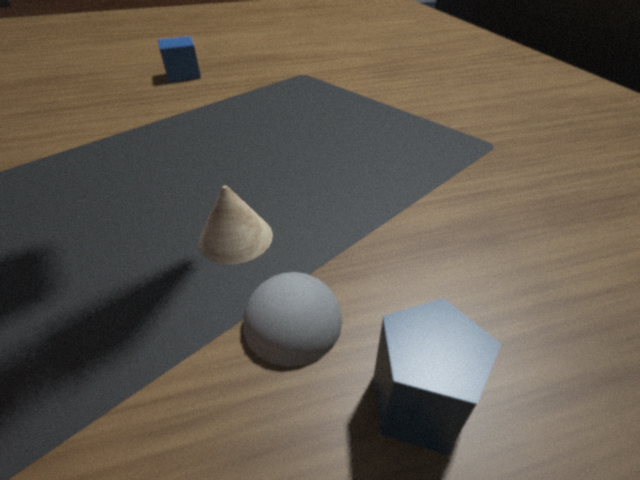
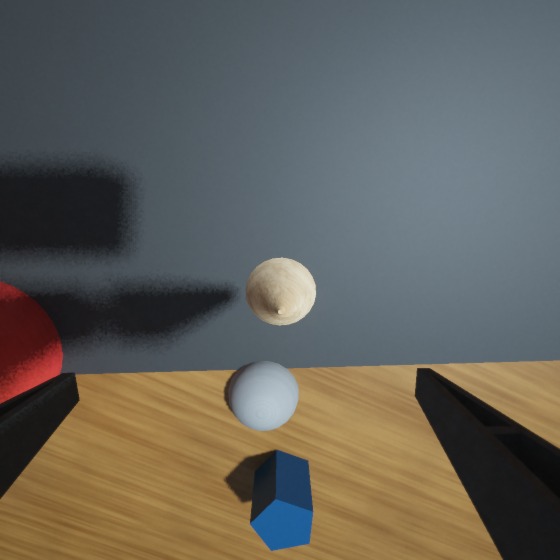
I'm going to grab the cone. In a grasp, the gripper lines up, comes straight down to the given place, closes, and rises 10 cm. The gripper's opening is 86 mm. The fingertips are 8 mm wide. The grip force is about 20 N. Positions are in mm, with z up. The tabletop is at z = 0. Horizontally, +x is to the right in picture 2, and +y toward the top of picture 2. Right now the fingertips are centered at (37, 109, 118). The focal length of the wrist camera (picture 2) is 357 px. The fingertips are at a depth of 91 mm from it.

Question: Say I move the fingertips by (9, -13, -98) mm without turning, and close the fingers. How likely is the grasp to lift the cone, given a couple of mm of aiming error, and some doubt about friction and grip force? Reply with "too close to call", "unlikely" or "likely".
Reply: too close to call

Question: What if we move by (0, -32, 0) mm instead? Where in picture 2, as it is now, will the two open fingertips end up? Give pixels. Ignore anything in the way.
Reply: (93, 489) and (405, 486)

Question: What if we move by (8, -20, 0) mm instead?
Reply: (116, 452) and (438, 448)

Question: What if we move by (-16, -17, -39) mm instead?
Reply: (98, 370) and (329, 367)
